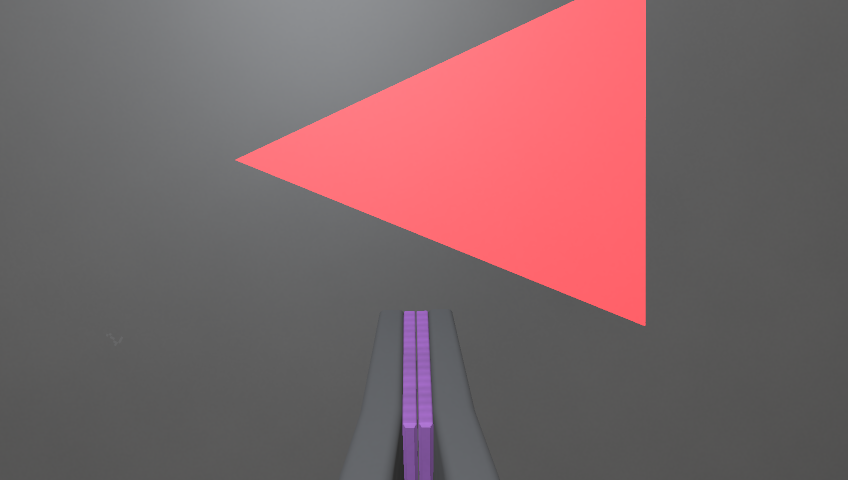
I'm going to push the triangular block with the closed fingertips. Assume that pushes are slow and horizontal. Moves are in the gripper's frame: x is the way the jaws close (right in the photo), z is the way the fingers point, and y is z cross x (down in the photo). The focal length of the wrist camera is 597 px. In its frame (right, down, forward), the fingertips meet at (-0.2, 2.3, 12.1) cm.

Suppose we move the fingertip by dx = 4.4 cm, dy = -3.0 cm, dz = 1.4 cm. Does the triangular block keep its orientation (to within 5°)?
No

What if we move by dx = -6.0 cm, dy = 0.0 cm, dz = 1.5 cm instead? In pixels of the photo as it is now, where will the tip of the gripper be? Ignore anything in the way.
(146, 313)

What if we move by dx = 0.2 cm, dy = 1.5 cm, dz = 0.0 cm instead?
(427, 407)

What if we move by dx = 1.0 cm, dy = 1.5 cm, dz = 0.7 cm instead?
(461, 383)
